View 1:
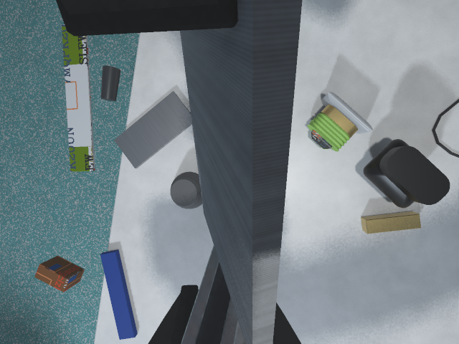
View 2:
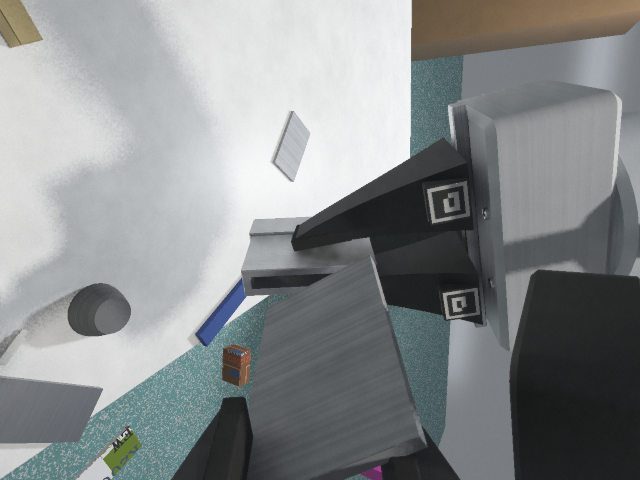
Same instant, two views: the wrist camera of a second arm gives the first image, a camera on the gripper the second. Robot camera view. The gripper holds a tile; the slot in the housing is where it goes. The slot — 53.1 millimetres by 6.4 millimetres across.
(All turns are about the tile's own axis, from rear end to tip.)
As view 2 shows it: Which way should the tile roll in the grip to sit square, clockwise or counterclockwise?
clockwise
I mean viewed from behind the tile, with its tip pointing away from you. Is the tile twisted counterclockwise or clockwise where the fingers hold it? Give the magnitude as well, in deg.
counterclockwise, 28°
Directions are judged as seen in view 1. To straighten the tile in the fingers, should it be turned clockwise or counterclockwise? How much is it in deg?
clockwise, 28°
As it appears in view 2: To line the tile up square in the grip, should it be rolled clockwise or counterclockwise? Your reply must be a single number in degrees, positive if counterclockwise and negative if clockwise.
-28
